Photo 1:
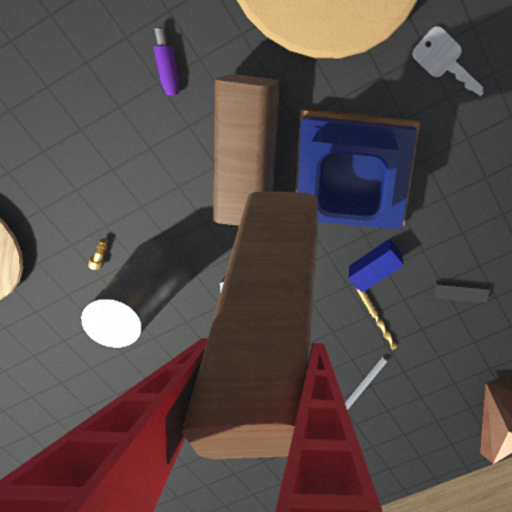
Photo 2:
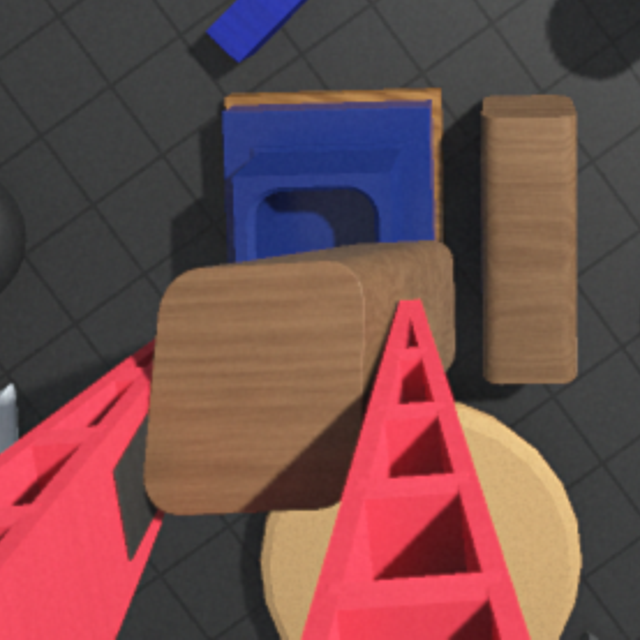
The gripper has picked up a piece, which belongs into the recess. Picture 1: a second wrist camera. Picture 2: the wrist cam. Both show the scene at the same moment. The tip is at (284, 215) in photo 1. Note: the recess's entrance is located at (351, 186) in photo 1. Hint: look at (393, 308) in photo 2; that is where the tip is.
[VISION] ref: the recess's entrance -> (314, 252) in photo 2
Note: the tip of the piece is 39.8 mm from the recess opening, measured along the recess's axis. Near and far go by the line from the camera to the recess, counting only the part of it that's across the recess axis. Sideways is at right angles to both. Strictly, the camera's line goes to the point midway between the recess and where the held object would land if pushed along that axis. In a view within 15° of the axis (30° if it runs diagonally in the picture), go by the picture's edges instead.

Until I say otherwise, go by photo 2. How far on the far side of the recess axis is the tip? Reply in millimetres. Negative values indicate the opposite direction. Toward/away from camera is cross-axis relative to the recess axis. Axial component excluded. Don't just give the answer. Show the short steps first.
Photo 2: tip at (393, 308), recess at (314, 252)
Photo 1: tip at (284, 215), recess at (351, 186)
Let g be the gap along the axis, d the offset away from photo 2's camera, and s the offset to the right in photo 2
s ≈ 27.3 mm
In photo 2 it looks 2.2 mm out along the axis: 0.46 g + 0.88 d - 0.1 s = 2.2
In photo 1 it looks 16.5 mm out along the axis: 0.38 g - 0.83 d - 0.41 s = 16.5
Solving: g = 39.7 mm, d = -15.2 mm
Final answer: -15.2

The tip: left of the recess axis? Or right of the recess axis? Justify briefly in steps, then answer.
Tip at (393, 308), recess at (314, 252)
Gap along the axis ≈ 39.8 mm
Pushed straight in, it lands at (412, 243)
Its miss has a component of 86.1 px right
Scale that way ≈ 3.15 px/mm
Offset = 86.1 / 3.15 = 27.3 mm
Final answer: right

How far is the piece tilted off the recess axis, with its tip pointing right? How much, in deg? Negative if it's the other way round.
13

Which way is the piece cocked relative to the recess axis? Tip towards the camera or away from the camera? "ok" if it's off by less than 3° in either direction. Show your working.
Tip at (393, 308)
50 mm back along its center line: (336, 339)
If it were straight, that would be at (354, 440)
The difference has a component of 74.0 px towards the camera
At about 4.99 px/mm, that's 74.0 / 4.99 = 14.8 mm
Its back end leans asin(14.8 / 50) = 17° that way, so its tip points away from the camera
Final answer: away
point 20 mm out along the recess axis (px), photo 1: (350, 200)
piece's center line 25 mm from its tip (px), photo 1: (276, 259)
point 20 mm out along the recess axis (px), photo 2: (296, 282)
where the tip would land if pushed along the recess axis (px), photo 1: (297, 184)

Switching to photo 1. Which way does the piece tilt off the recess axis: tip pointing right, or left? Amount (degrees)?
8° left

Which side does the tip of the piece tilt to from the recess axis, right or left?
left
